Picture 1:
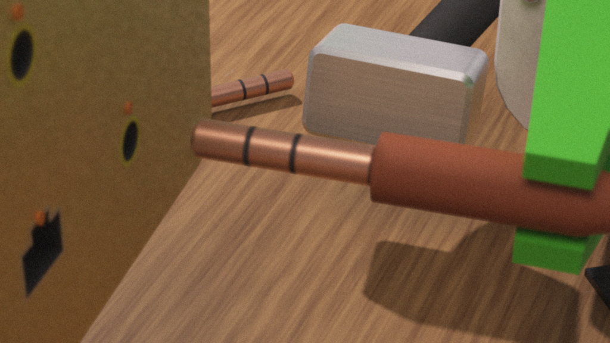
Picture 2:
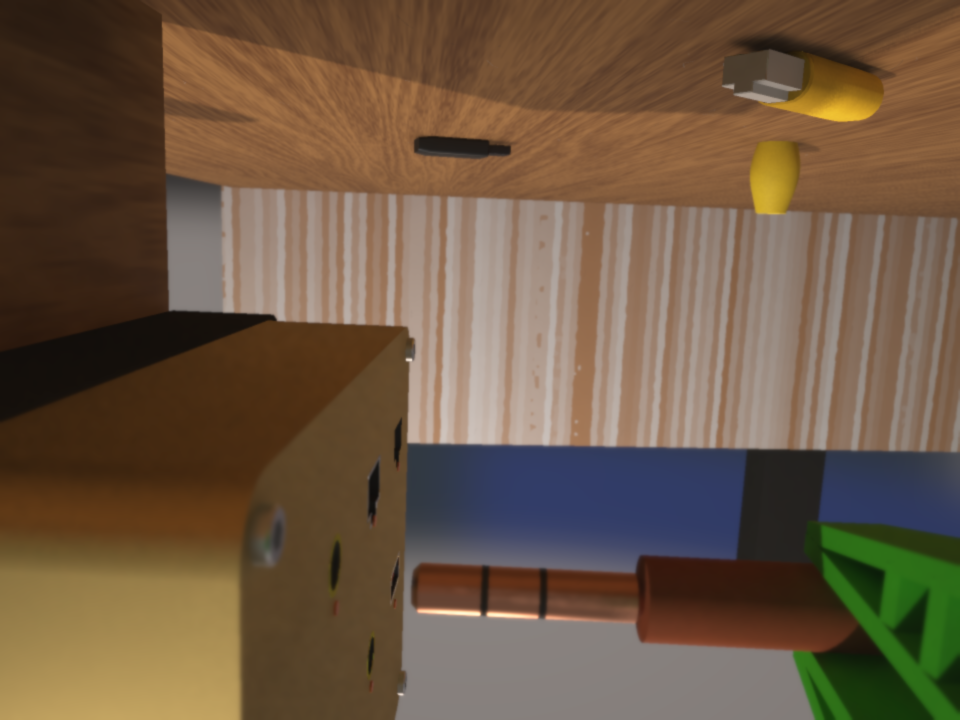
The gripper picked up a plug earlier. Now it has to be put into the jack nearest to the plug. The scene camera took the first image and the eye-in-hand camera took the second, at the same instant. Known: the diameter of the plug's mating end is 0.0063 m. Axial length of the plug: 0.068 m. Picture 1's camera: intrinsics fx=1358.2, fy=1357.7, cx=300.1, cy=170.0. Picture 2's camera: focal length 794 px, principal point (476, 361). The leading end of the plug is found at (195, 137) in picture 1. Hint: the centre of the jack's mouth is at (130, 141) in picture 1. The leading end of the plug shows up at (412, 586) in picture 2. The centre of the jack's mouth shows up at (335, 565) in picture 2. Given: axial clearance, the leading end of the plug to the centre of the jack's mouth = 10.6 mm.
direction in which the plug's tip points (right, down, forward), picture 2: [-1.00, -0.04, 0.03]
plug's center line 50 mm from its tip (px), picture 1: (507, 187)

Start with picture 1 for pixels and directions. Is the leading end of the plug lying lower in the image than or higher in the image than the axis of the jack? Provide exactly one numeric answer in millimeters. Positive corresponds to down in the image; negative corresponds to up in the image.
-2.3

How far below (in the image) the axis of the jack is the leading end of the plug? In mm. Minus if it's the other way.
-2.3
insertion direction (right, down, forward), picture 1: [-0.96, -0.16, 0.23]
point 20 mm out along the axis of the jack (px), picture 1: (248, 160)
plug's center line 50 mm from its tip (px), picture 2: (795, 606)
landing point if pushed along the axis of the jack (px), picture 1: (133, 127)
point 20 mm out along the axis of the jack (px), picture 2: (485, 572)
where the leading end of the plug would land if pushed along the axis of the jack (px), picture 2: (332, 582)
